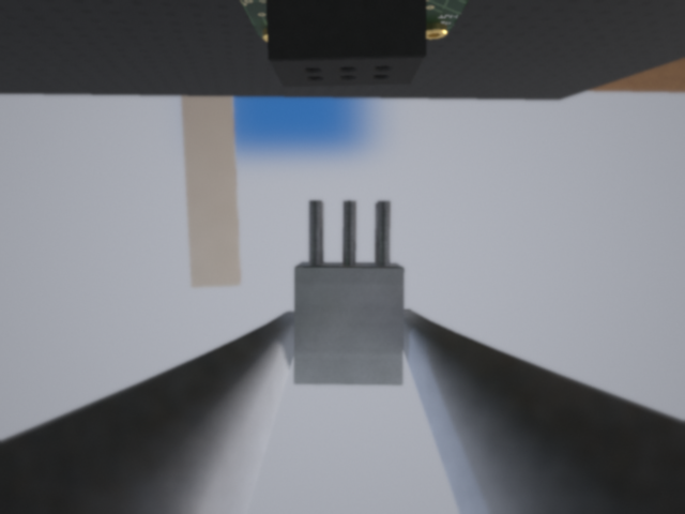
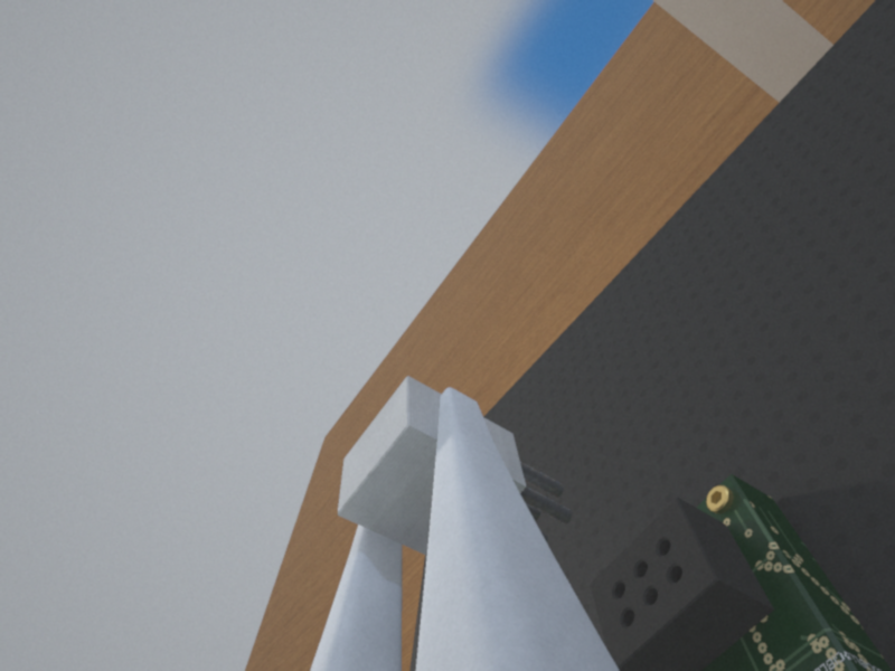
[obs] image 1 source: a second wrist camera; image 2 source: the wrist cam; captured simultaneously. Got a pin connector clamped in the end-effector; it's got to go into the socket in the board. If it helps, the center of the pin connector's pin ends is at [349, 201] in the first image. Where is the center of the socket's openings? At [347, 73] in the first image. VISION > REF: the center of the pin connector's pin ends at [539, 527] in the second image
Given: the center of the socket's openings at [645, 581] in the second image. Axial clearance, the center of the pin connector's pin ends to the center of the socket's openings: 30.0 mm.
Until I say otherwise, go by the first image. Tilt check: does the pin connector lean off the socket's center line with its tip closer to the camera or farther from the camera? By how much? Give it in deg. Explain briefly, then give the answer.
If it were straight, the pin connector would be seen about 90° from end-on
It's seen about 87° from end-on
Its tail end leans 90 - 87 = 3° closer to the camera, so its tip points farther from the camera
So: 3° farther
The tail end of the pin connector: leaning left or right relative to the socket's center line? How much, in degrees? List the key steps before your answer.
Tip at [349, 201]
30 mm back along its center line: [348, 324]
If it were straight, that would be at [352, 323]
The difference has a component of 3.6 px left
At about 4.05 px/mm, that's 3.6 / 4.05 = 0.9 mm
Its tail end leans asin(0.9 / 30) = 2° that way, so its tip points right
So: 2° left
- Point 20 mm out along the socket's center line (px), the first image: [348, 159]
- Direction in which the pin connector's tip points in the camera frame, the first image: [0.01, -1.00, -0.05]
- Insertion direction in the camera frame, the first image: [-0.02, -0.99, -0.11]
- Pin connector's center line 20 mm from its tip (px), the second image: [465, 489]
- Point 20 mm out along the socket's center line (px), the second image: [576, 546]
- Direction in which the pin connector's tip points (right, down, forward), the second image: [0.82, 0.48, 0.31]
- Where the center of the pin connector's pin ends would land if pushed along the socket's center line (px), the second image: [645, 581]
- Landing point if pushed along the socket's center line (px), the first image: [347, 73]
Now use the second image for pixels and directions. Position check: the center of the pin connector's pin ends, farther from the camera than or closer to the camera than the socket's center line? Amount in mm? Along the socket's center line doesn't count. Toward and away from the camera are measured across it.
0.1 mm farther
